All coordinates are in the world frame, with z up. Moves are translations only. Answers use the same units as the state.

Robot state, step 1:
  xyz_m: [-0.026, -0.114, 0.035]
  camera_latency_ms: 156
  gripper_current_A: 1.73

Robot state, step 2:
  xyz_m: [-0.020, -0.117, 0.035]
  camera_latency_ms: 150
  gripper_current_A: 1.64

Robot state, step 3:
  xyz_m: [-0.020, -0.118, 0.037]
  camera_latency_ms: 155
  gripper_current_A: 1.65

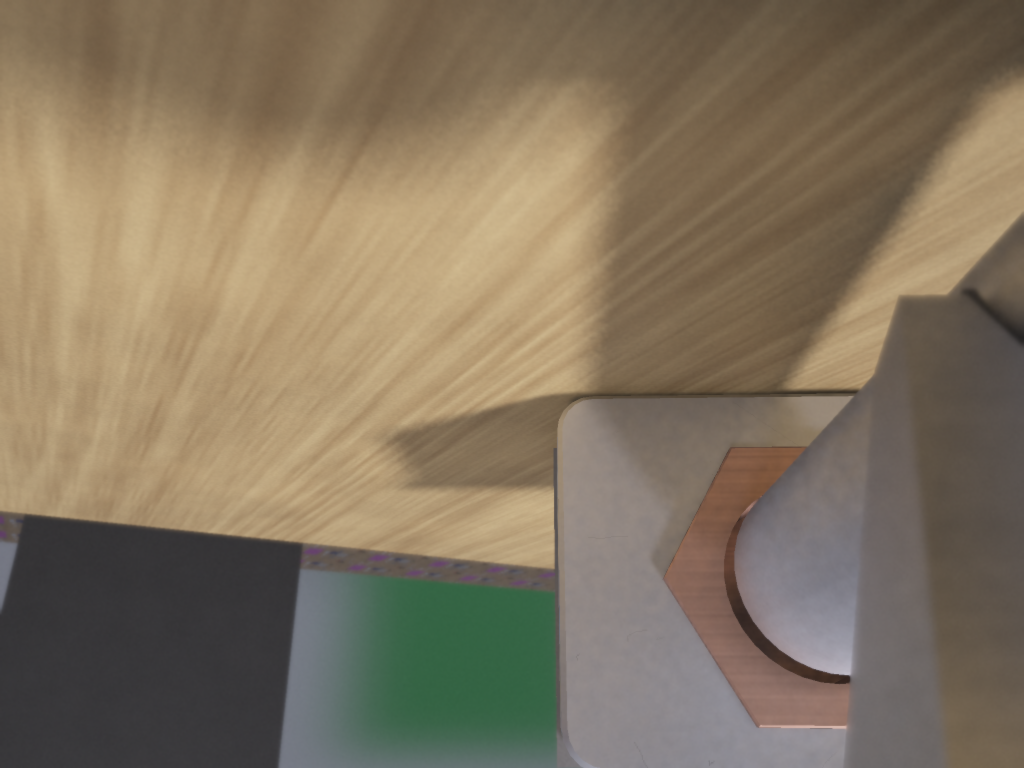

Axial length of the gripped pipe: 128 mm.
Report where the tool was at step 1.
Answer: [-0.026, -0.114, 0.035]
